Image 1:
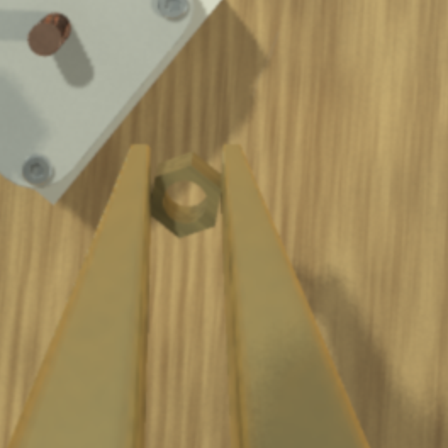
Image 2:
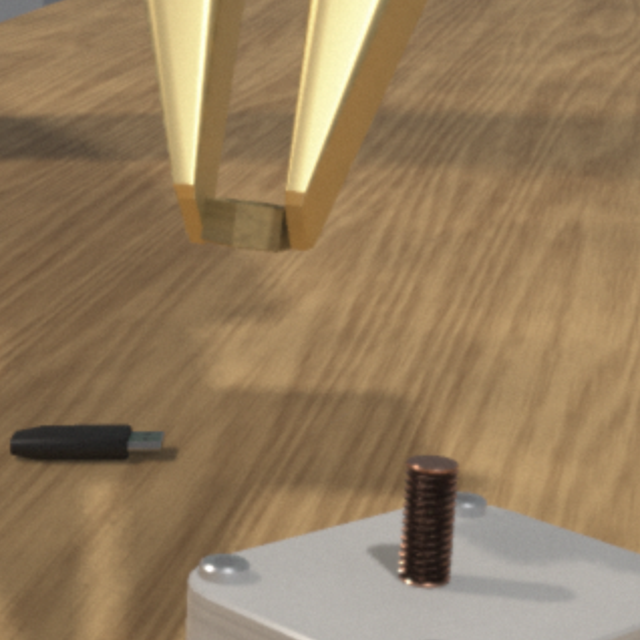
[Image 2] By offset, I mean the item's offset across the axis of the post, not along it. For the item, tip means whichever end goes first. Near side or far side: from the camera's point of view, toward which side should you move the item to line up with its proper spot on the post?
Near side

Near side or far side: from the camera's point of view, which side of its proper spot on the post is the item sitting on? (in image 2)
Far side

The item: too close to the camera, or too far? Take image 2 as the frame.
Too far

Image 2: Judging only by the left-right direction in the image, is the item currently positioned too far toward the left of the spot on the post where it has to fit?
Yes

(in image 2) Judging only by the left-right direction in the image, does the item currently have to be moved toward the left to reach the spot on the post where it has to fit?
No

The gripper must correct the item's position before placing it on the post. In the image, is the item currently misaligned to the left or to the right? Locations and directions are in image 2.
To the left

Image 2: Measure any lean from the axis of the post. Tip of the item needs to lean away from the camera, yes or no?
Yes

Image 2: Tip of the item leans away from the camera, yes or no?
No

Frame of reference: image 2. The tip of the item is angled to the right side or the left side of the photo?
It is angled to the left side.
